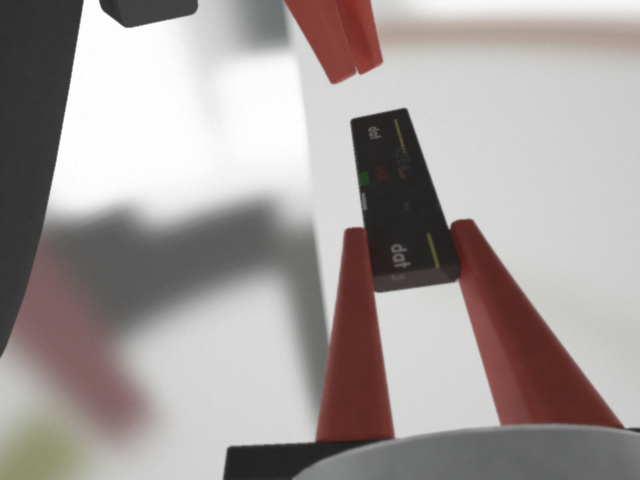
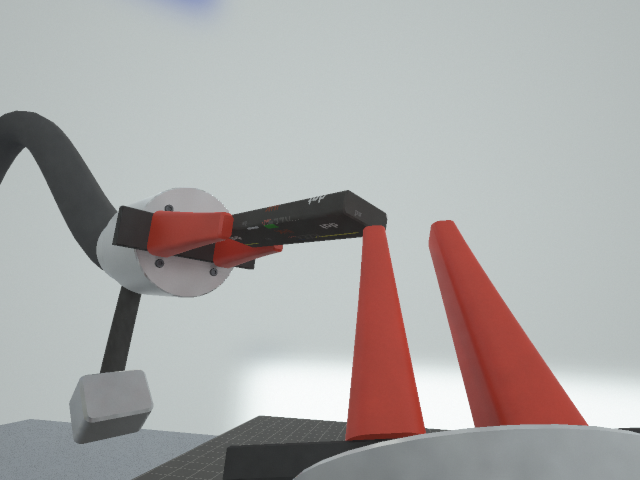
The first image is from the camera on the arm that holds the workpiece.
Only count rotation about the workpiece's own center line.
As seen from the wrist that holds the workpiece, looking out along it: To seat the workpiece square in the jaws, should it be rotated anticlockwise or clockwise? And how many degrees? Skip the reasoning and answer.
clockwise, 7 degrees
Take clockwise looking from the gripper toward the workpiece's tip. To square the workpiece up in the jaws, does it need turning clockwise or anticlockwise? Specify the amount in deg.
clockwise, 7 degrees
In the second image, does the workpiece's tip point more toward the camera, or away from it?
toward
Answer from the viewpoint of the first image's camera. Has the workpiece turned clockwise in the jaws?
no
